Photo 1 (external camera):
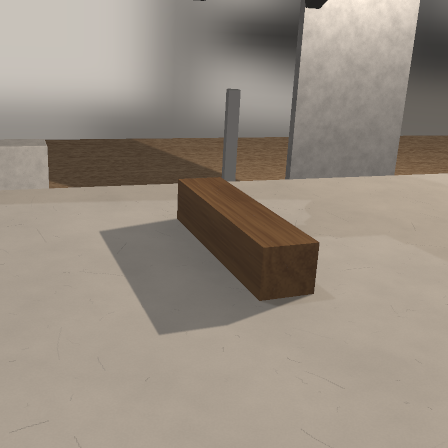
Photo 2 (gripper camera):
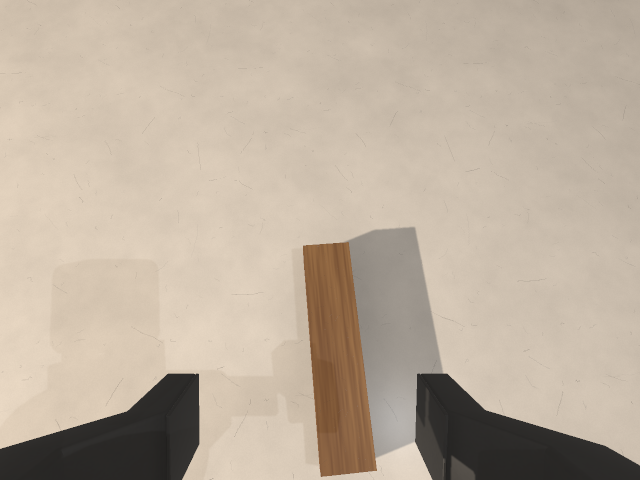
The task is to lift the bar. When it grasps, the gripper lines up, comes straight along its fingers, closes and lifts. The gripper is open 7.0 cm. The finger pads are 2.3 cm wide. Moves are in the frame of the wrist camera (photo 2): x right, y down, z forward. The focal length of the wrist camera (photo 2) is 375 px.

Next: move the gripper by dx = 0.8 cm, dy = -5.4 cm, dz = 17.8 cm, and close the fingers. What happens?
It's held firmly, and lifts cleanly.

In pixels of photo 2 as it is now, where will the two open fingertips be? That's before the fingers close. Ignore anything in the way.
[281, 240] and [369, 241]

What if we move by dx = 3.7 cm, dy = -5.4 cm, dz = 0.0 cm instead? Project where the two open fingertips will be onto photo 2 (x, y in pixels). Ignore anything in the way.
[314, 239] and [529, 241]

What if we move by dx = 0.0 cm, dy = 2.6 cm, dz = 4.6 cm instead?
[232, 420] and [389, 420]
